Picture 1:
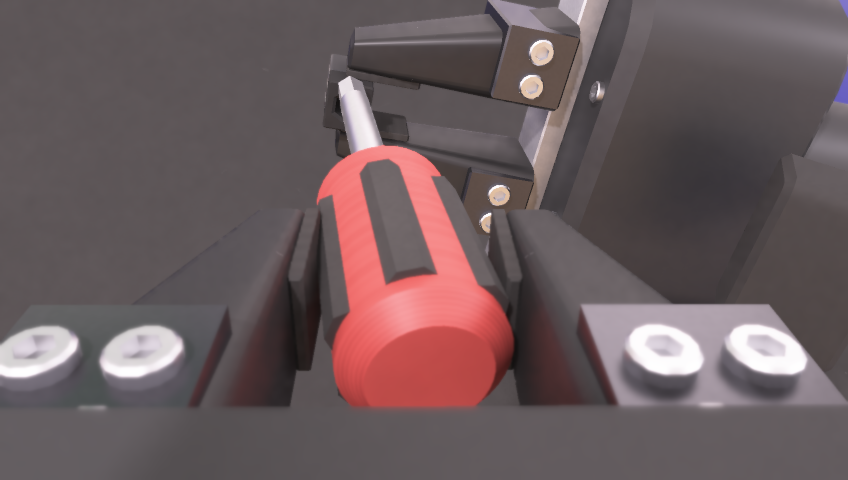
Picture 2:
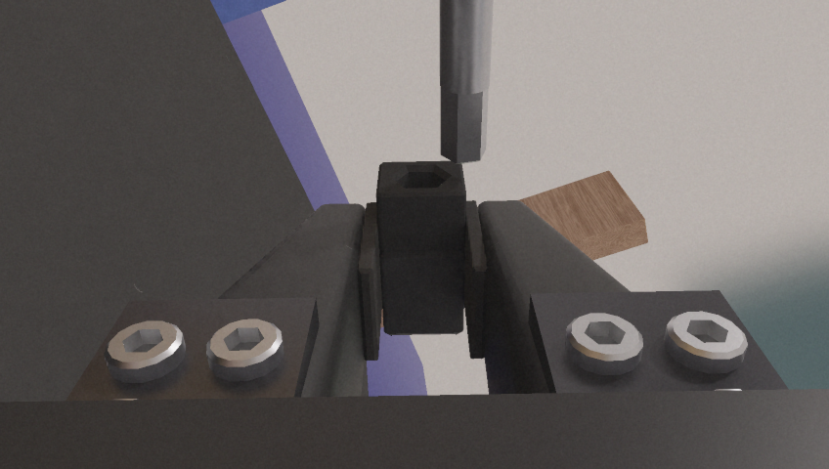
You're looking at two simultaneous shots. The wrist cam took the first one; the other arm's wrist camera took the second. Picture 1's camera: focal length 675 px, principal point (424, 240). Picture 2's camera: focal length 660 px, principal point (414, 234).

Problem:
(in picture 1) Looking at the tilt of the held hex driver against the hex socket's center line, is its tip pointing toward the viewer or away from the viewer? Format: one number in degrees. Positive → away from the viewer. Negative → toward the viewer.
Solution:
-1.0
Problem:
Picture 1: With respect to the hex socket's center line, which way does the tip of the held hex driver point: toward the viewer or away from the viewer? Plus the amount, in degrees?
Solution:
1.0° toward
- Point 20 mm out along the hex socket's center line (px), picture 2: (417, 25)
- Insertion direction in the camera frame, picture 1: [-0.09, -0.51, 0.86]
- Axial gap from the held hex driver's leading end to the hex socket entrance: 2.9 mm
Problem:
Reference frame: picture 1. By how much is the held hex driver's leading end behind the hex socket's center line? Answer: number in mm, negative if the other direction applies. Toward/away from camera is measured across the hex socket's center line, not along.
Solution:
-5.7
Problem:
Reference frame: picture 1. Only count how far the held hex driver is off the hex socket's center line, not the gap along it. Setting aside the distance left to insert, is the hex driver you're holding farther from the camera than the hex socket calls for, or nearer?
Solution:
Nearer
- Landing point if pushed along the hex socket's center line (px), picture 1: (350, 84)
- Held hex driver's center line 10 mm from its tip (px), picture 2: (464, 84)
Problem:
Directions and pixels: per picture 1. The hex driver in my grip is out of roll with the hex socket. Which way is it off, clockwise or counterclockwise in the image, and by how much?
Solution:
Counterclockwise, by 11.2°.
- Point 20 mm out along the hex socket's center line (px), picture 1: (347, 140)
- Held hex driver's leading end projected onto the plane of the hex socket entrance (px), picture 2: (462, 174)
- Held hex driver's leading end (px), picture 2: (463, 154)
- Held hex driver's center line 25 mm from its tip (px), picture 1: (362, 130)
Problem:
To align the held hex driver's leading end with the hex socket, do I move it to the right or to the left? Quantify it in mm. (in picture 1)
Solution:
0.5 mm left
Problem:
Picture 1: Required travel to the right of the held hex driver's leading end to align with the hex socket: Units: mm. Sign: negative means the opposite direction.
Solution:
-0.5
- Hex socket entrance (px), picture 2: (420, 176)
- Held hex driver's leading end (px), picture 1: (350, 88)
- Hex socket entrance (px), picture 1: (348, 108)
